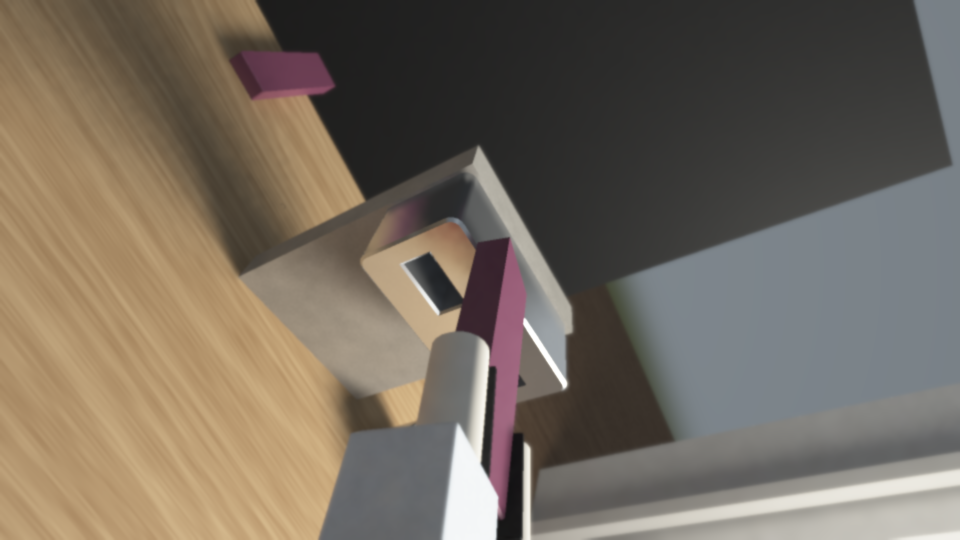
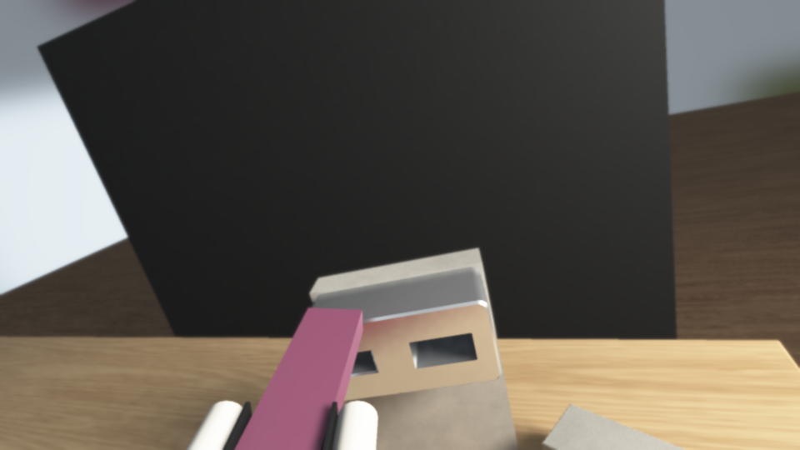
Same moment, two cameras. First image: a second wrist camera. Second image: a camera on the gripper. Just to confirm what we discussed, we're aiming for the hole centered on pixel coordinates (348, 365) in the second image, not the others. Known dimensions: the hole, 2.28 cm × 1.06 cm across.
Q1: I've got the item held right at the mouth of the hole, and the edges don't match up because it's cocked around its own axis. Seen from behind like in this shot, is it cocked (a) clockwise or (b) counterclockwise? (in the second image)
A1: a

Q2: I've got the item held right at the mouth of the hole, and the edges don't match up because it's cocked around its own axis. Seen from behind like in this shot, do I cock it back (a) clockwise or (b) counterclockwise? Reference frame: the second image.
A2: b

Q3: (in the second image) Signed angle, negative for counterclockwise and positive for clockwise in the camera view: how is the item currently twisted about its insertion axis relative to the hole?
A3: 14°

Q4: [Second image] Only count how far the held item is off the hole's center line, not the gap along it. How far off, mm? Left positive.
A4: 11.8 mm

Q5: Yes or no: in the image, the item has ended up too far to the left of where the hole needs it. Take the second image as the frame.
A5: Yes

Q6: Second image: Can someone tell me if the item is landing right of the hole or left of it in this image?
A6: It's landing left of it.

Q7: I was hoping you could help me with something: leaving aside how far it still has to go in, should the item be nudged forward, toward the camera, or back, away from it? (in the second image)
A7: back

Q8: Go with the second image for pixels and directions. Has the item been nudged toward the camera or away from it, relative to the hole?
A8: Toward it

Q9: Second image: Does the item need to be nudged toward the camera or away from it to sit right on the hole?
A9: Away from it
